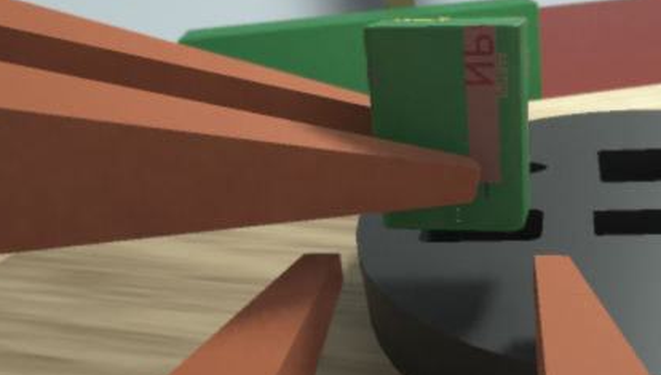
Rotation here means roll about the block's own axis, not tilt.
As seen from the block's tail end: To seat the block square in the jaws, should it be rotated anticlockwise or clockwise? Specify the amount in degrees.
anticlockwise, 23 deg

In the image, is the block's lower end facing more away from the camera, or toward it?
away
